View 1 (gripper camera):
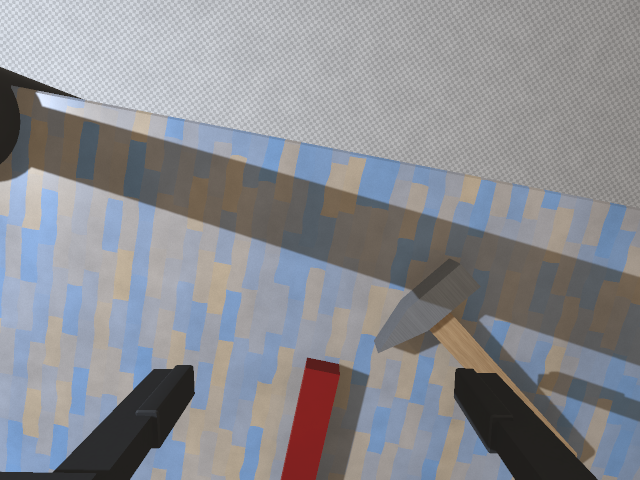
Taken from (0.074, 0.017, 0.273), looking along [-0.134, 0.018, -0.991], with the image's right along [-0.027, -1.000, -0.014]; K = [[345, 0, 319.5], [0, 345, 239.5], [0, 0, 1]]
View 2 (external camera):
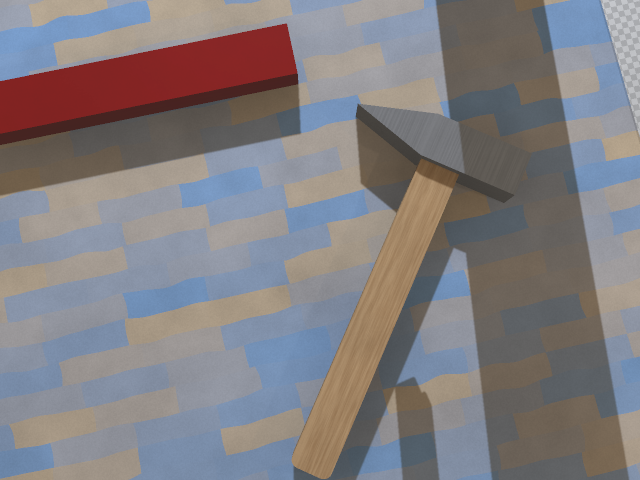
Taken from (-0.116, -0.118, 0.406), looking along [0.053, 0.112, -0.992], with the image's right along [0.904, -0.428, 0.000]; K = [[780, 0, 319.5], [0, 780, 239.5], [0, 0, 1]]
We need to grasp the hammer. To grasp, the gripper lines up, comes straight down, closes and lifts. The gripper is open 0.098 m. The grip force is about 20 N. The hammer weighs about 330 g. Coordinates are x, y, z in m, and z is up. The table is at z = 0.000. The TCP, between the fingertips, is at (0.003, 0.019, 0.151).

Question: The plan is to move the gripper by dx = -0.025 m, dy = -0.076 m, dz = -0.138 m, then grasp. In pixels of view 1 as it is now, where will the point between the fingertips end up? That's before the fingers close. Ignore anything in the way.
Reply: (423, 313)

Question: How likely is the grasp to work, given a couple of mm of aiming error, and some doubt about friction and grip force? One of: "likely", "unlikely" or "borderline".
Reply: likely

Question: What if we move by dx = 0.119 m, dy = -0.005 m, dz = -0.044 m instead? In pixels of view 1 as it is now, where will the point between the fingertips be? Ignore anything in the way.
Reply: (328, 85)

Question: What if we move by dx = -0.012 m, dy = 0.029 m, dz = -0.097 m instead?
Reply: (280, 320)

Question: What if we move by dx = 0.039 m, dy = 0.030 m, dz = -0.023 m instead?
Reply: (252, 269)

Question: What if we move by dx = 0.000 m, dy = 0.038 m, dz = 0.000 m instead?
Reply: (222, 383)

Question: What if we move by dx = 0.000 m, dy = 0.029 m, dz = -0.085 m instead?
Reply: (277, 308)

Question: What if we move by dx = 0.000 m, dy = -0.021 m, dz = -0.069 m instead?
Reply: (360, 316)
